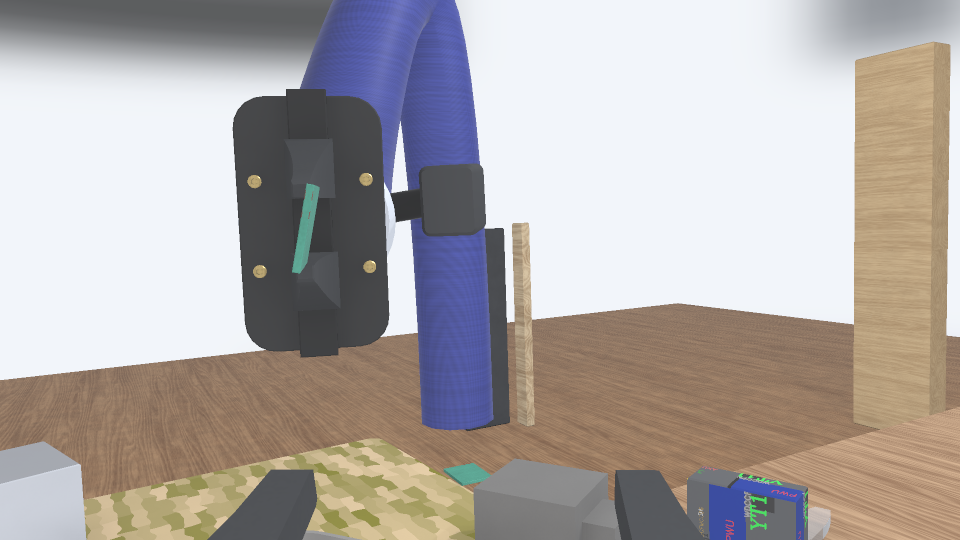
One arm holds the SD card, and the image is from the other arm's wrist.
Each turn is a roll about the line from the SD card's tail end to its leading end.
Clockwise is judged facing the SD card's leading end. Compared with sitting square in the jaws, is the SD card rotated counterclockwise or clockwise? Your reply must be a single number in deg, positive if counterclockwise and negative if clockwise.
-12
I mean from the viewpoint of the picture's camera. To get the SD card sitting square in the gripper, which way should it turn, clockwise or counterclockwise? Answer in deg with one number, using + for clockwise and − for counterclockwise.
-12
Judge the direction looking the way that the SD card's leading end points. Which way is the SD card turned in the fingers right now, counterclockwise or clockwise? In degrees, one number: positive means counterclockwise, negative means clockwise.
12
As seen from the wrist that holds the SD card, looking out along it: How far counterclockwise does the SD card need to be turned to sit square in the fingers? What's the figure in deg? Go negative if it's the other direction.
-12
